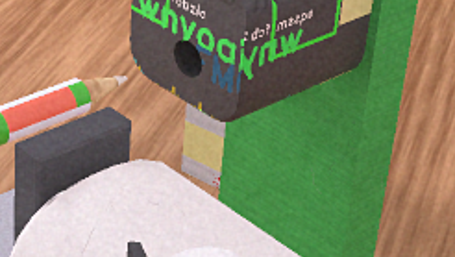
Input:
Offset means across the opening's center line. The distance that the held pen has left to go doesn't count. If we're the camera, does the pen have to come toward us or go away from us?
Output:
away from us

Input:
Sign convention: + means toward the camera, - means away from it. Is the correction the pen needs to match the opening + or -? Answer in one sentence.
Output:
The correction is -.

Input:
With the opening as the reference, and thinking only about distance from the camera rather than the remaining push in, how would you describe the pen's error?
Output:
Closer to the camera than the target

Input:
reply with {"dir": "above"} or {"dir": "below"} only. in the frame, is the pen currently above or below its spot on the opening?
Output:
{"dir": "above"}

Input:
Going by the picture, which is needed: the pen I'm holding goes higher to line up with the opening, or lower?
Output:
lower

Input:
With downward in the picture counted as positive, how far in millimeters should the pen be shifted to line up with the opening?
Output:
+1.0 mm
